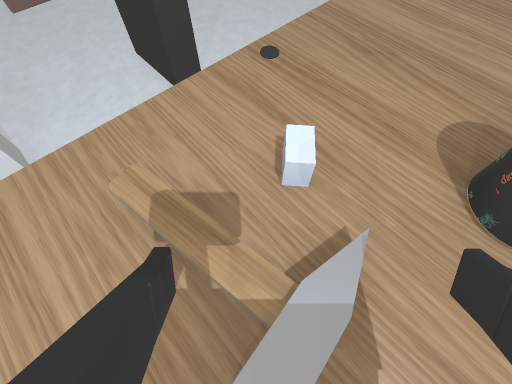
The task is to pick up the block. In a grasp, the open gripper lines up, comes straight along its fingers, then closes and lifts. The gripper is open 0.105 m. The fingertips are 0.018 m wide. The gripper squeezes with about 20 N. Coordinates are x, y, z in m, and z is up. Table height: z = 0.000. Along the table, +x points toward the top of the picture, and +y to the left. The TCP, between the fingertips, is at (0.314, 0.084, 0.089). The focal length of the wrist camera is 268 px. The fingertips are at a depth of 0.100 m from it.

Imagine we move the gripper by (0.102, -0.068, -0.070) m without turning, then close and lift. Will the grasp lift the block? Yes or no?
No

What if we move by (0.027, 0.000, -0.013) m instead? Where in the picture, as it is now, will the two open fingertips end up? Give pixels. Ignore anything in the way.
(190, 218) and (415, 219)

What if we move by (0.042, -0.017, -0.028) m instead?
(231, 204) and (425, 205)

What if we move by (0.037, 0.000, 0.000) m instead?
(186, 185) and (425, 186)
